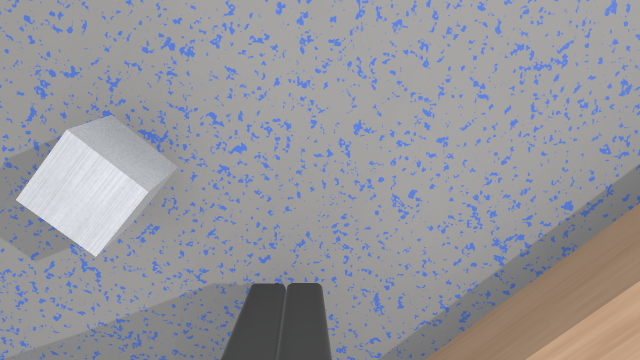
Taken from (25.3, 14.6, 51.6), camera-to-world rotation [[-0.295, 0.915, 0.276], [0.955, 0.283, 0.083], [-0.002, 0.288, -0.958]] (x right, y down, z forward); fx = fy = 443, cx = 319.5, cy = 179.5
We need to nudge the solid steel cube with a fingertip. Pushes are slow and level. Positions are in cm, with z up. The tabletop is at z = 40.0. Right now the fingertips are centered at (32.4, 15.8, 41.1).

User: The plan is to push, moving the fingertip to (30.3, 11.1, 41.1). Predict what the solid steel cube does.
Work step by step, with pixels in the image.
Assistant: The push goes from (287, 318) to (129, 202).
In the image, it goes mostly left.
The center of mass is at (104, 182).
The push's line passes through the center of mass.
Pushing left, through the center of mass, slides it with almost no turn.
Answer: It slides along with almost no turn.
